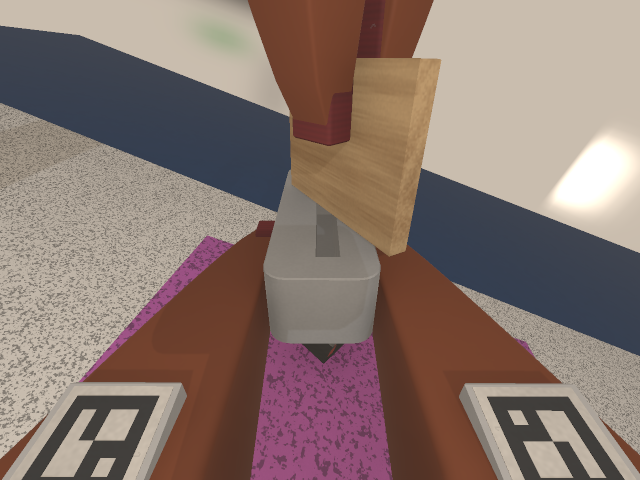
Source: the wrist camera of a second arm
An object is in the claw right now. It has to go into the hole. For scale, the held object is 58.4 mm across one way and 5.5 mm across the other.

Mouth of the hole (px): (326, 207)
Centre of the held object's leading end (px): (336, 211)
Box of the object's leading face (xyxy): [291, 182, 405, 257]
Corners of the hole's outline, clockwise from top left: (317, 177), (332, 177), (340, 256), (315, 256)
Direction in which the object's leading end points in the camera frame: [-0.02, 0.86, 0.50]
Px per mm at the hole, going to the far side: 1.3
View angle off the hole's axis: 65 degrees
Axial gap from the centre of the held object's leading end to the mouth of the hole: 0.9 mm
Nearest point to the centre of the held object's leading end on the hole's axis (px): (326, 205)
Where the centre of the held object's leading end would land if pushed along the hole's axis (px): (336, 214)
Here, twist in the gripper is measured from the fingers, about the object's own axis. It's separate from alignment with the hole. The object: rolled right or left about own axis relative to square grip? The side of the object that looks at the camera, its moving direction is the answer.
Left
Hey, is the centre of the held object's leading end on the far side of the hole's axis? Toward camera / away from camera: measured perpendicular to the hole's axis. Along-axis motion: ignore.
No
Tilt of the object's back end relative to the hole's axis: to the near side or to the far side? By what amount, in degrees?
Far side, 1 degree
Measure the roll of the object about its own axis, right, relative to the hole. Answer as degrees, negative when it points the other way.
29
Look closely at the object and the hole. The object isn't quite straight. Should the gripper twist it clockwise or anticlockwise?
clockwise
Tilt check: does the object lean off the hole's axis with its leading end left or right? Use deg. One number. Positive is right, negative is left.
-1
